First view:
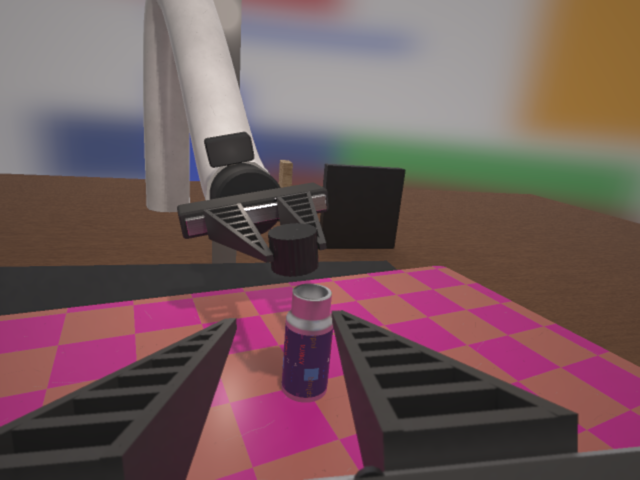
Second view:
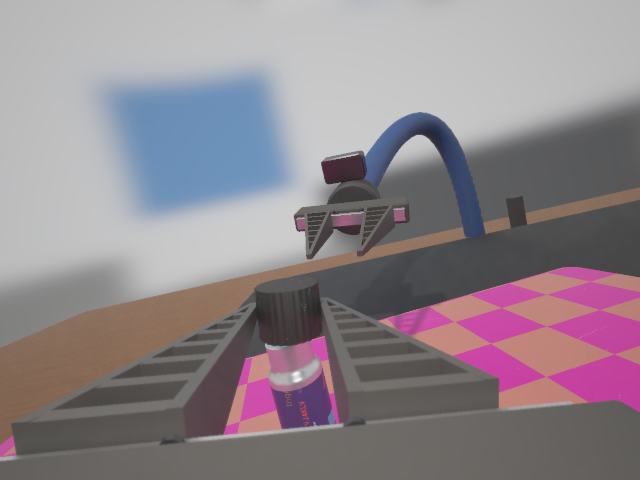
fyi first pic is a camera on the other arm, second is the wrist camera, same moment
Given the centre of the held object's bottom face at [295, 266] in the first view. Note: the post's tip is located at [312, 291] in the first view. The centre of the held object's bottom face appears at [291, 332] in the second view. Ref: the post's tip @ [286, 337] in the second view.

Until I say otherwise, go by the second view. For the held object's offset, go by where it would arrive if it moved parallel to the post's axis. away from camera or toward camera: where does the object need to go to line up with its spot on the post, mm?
away from camera, 21 mm
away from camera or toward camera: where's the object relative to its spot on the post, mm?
toward camera, 21 mm
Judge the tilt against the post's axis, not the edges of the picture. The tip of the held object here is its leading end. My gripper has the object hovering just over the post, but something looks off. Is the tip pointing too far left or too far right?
Too far left.
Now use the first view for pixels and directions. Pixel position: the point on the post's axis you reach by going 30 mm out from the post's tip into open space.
[315, 249]
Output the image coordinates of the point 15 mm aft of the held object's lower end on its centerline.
[293, 246]
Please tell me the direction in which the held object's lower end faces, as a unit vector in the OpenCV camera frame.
[0.04, 0.94, 0.35]
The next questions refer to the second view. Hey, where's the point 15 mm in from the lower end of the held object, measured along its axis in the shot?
[288, 305]
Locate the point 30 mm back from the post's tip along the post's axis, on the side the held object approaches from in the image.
[274, 290]
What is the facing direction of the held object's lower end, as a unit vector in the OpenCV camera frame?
[0.09, 0.99, 0.09]
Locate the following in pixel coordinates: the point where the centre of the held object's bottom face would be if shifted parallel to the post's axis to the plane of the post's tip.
[296, 350]
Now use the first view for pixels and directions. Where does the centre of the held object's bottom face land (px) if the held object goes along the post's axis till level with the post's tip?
[294, 279]
